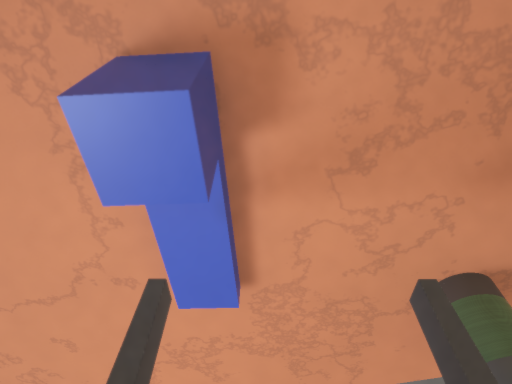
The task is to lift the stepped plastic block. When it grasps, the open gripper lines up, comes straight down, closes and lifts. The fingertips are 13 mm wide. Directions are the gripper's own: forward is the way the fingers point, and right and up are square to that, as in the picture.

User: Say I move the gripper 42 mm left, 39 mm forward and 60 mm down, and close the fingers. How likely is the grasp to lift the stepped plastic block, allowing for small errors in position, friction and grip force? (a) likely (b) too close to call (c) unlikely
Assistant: b

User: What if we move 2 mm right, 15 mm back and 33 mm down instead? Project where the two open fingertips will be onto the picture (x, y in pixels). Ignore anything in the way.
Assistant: (180, 376) and (411, 378)

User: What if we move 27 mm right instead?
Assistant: (242, 289) and (488, 290)

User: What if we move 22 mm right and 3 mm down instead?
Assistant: (229, 294) and (471, 295)
